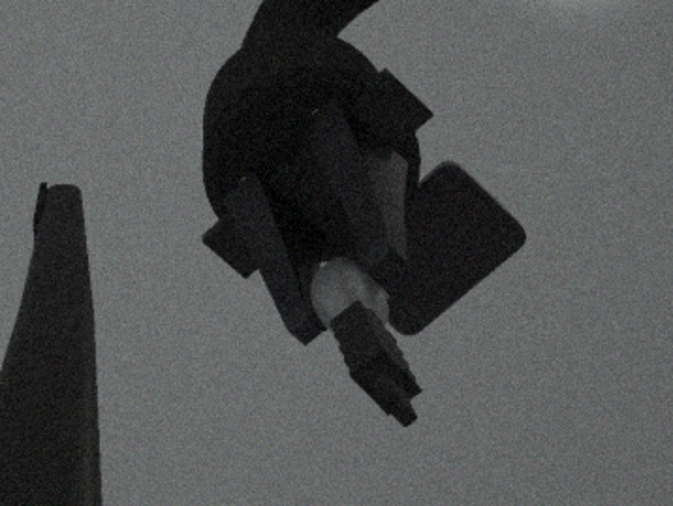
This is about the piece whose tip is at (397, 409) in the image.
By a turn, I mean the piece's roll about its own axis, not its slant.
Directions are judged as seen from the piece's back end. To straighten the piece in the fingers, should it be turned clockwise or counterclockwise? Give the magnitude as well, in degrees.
Clockwise, 5.0 degrees
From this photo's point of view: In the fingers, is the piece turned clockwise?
Yes
